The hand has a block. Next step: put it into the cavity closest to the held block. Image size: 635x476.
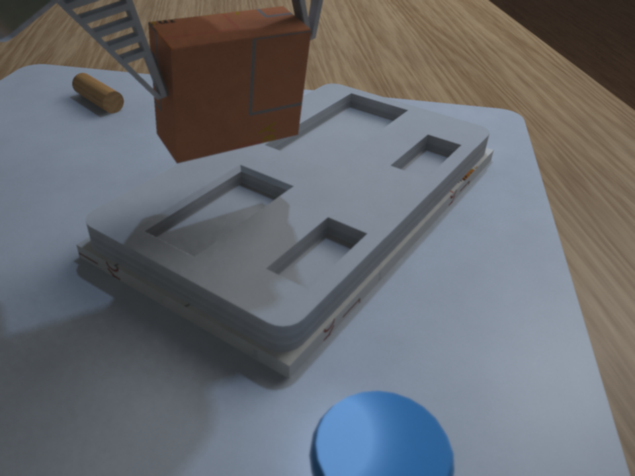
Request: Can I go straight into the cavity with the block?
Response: No. Swing the block's rear end 4° left and 8° farther from the camera, pivoting on its leading end. Roll it 23° counterclockwise, as seen from its rear end. Shift the block 5.8 mm left and 7.8 mm closer to the camera. Then guide it straight in.
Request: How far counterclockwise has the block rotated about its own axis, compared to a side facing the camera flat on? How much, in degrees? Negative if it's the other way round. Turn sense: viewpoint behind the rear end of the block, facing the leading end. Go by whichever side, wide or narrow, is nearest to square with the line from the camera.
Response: 26
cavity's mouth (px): [219, 205]
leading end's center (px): [229, 134]
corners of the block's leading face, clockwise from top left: [156, 134], [274, 109], [298, 135], [176, 164]
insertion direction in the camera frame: [-0.04, 0.80, 0.60]
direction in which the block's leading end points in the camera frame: [-0.13, 0.71, 0.69]
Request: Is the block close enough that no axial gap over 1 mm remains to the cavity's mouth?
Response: no
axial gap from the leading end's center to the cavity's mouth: 28.0 mm
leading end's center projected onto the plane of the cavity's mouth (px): [233, 194]
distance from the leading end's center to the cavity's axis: 9.7 mm
